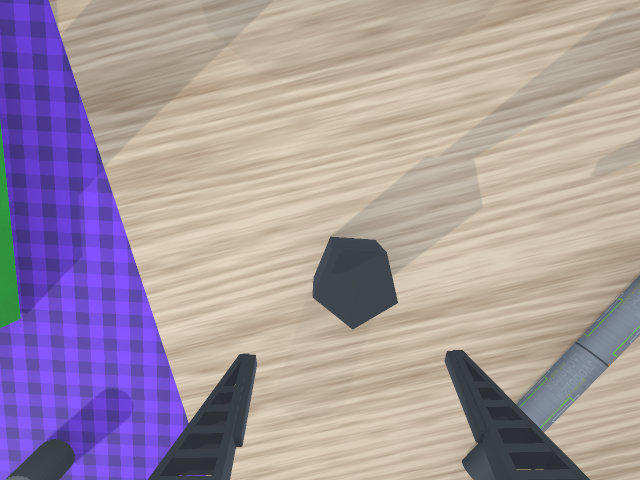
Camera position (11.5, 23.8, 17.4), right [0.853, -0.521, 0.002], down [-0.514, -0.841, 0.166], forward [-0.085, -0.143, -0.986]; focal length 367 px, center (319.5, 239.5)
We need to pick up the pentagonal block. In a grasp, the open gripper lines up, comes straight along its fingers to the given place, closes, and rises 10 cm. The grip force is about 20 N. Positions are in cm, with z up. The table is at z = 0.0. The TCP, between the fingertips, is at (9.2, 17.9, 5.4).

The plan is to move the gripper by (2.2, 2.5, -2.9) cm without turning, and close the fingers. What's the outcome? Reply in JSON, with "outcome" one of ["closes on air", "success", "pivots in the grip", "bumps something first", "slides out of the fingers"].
{"outcome": "success"}
